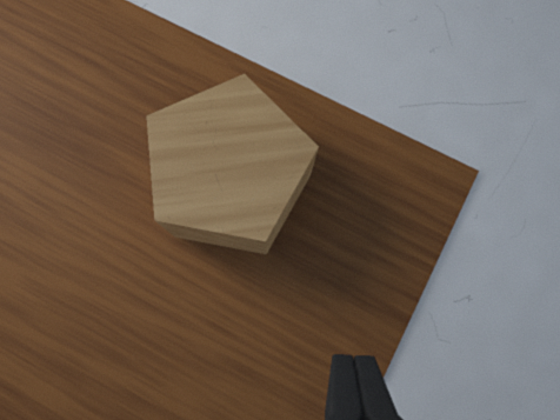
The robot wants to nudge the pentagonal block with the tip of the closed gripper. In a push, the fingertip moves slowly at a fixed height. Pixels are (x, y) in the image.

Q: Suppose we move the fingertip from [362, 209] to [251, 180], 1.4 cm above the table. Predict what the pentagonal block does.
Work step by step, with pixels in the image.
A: In the image, it goes mostly left.
The center of mass is at [230, 172].
The push's line passes through the center of mass.
Pushing left, through the center of mass, slides it with almost no turn.
Answer: It slides along with almost no turn.
